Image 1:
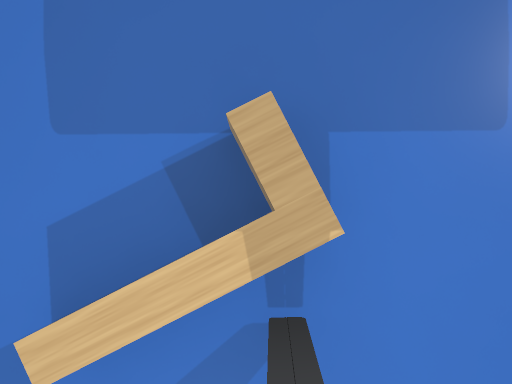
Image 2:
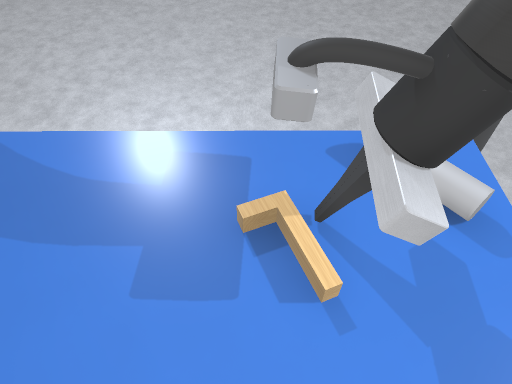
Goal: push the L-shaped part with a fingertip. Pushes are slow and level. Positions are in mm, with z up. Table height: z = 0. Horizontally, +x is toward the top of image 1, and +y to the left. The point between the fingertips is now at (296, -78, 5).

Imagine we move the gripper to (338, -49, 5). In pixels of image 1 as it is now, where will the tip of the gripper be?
(203, 198)

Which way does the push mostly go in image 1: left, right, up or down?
up

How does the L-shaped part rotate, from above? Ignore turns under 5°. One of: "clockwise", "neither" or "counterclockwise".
counterclockwise
